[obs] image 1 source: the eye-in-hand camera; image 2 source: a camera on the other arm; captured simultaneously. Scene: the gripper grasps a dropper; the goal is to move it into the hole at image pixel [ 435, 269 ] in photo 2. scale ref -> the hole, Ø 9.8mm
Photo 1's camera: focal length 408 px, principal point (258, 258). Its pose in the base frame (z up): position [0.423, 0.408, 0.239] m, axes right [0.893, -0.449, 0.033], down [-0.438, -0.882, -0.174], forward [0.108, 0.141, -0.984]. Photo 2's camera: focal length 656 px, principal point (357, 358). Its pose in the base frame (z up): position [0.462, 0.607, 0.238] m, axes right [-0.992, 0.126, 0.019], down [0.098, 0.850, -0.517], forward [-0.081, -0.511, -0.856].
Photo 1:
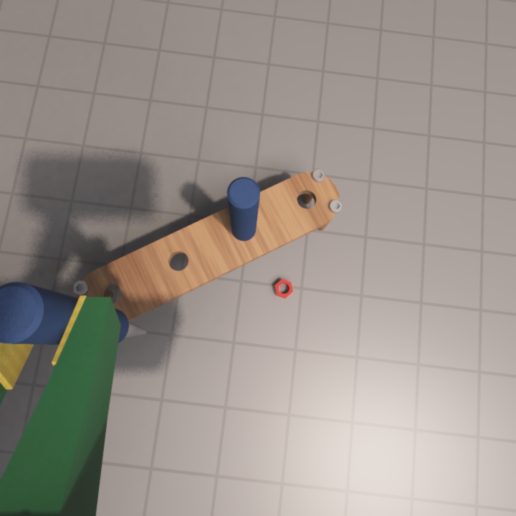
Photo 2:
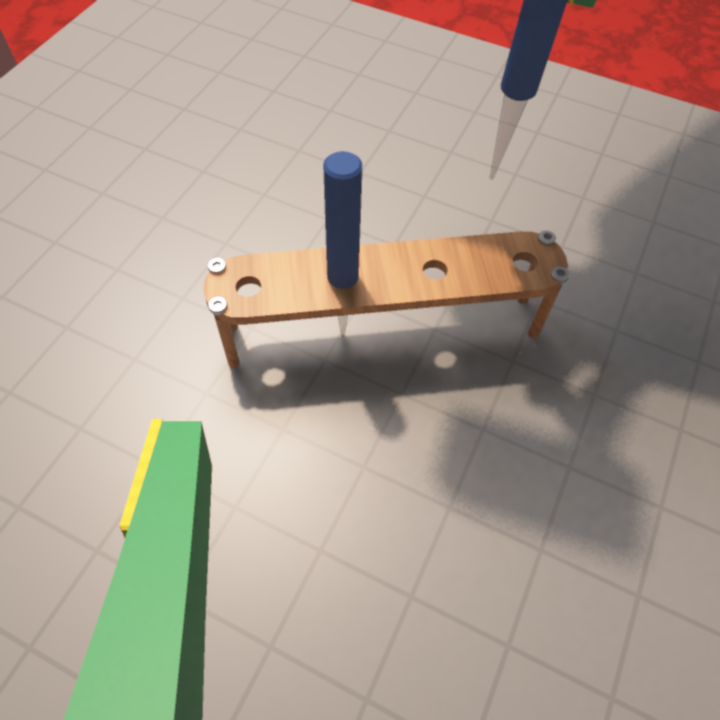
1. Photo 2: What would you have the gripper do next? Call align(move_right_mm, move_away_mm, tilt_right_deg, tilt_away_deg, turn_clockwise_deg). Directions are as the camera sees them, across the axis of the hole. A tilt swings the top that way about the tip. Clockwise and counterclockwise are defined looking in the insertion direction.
align(-13.2, -33.0, -2, 3, 0)
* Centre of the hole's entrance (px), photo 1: (178, 261)
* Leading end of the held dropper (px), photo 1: (144, 331)
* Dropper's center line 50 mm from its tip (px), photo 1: (100, 325)
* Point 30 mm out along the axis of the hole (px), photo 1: (167, 249)
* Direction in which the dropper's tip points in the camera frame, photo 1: [0.00, 0.22, 0.98]
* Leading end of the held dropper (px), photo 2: (491, 178)
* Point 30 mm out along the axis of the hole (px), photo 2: (445, 214)
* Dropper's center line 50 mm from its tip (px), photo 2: (525, 64)
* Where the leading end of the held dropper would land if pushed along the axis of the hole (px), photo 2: (482, 214)
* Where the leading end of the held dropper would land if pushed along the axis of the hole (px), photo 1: (154, 331)
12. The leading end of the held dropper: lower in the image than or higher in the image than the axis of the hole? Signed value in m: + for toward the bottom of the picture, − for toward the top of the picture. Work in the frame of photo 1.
0.0341
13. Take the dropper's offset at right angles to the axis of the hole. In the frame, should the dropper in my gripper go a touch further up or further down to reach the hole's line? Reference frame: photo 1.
up
